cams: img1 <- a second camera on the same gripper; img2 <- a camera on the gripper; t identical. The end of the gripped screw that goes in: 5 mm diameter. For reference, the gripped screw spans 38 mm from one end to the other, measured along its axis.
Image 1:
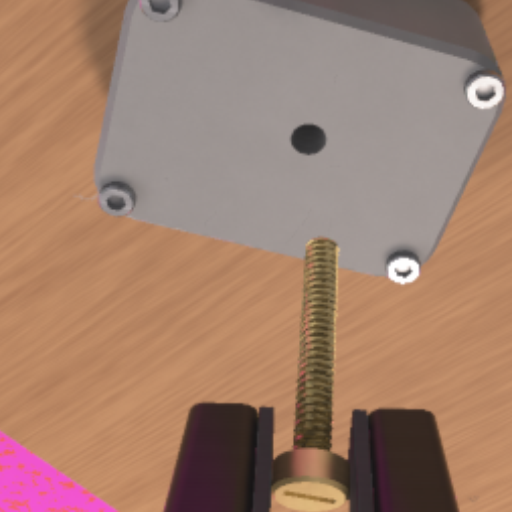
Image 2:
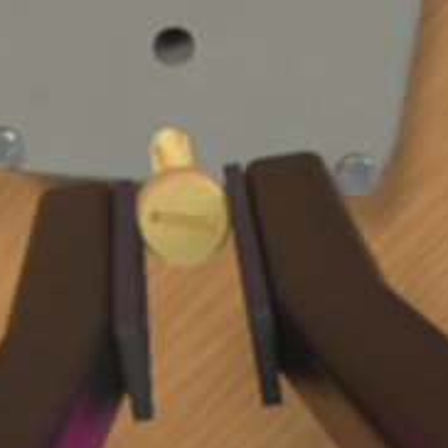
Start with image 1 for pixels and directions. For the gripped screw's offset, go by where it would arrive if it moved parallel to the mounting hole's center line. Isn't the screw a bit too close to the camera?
Yes
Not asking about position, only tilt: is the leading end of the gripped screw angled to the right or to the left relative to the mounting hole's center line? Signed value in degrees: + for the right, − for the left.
3
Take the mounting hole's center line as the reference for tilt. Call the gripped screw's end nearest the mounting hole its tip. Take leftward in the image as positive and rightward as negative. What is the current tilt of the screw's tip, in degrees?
-3°
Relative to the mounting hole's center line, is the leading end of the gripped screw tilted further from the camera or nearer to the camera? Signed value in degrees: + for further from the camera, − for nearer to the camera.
-14
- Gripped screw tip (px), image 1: [322, 246]
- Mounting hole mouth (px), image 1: [308, 139]
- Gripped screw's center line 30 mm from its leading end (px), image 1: [312, 434]
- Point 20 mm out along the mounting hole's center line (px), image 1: [308, 203]
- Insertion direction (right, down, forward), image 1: [0.00, -0.55, 0.83]
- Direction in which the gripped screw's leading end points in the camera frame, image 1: [0.05, -0.74, 0.68]
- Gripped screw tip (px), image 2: [169, 147]
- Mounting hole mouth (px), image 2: [173, 46]
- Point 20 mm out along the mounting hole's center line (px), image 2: [179, 97]
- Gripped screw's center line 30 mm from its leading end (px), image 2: [180, 201]
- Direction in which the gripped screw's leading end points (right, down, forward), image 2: [0.09, -0.17, 0.98]
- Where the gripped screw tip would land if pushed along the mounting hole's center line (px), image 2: [161, 56]
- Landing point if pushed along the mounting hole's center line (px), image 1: [320, 134]
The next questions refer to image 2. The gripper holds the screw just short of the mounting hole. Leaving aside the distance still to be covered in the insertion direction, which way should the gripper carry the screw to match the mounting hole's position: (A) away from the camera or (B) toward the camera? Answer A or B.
B
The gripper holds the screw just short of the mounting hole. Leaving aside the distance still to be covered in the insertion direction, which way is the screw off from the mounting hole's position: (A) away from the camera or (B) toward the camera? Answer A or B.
A
